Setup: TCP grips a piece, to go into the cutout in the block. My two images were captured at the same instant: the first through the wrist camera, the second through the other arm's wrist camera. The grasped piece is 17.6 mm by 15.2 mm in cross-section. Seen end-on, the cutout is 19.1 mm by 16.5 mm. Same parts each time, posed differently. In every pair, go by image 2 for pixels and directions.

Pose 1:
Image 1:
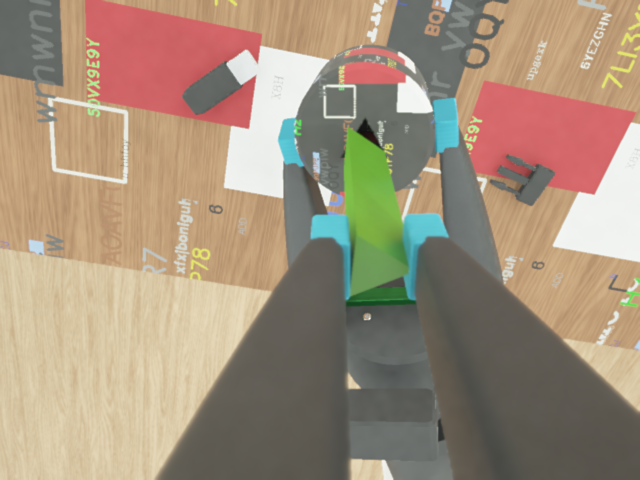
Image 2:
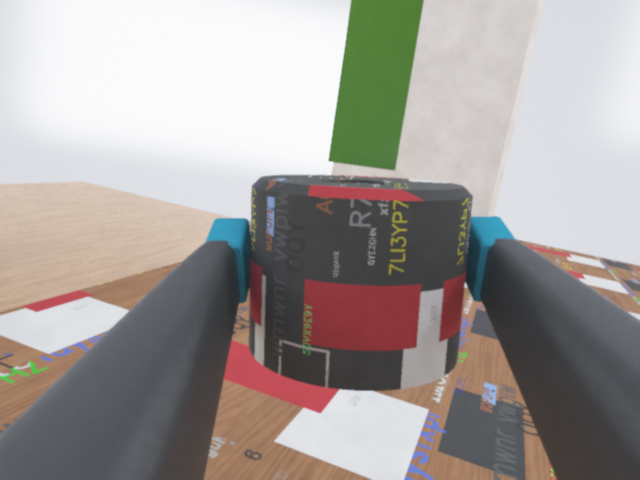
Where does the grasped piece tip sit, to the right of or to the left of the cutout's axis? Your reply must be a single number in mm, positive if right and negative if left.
-2.1
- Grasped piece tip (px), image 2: [354, 164]
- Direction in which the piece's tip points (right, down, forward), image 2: [-0.14, 0.97, 0.18]

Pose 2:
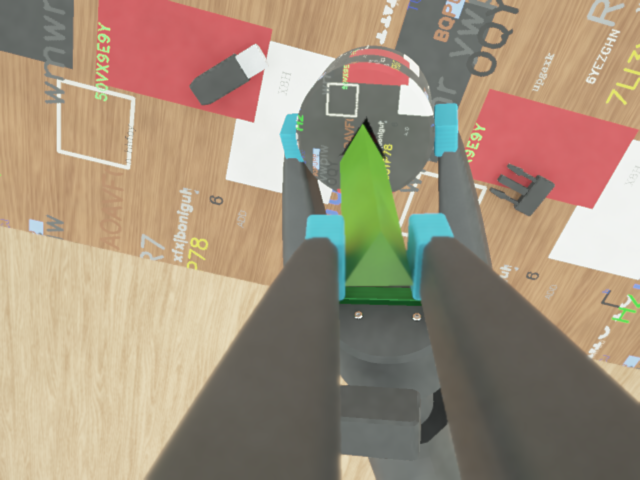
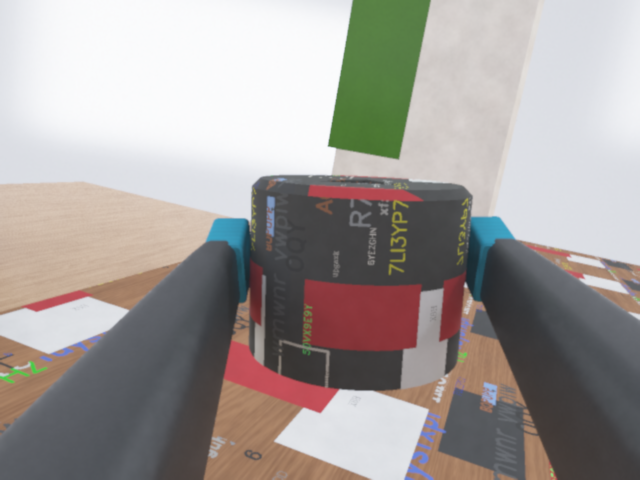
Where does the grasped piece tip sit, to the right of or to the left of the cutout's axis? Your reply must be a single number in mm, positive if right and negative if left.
-0.2
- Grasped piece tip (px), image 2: [362, 153]
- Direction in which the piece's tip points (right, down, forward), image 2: [-0.17, 0.97, 0.18]
